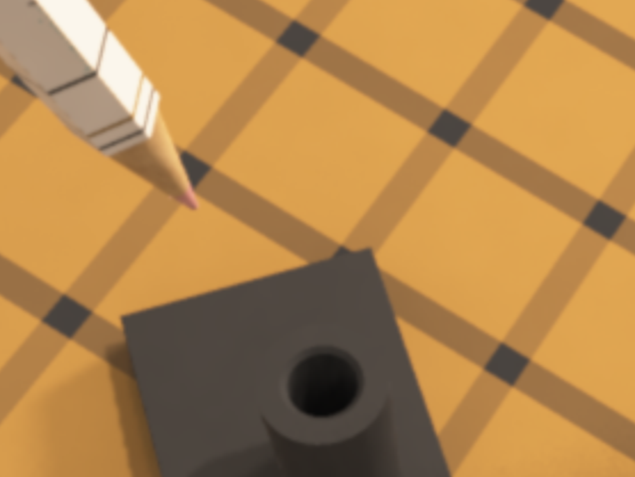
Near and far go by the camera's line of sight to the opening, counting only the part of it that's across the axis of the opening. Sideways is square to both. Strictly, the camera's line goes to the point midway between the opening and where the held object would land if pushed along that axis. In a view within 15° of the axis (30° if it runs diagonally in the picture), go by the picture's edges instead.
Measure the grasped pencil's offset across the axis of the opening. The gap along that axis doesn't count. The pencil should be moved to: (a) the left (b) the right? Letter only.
b
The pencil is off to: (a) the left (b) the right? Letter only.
a
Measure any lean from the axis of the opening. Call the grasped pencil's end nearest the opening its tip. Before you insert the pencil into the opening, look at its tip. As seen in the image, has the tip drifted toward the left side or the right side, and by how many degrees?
The right side, 10.9 degrees
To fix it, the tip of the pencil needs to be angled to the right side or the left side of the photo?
It needs to be angled to the left side.
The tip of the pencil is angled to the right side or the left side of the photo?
It is angled to the right side.
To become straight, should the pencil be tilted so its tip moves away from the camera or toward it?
It should be tilted so its tip moves toward the camera.
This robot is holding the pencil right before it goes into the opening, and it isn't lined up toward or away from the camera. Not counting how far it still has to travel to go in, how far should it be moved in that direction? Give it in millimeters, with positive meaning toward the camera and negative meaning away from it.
+8 mm
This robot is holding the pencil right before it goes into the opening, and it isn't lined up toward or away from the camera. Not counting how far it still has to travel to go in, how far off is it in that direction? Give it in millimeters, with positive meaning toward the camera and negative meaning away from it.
-8 mm
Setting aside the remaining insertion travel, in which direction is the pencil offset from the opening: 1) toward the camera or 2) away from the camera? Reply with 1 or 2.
2
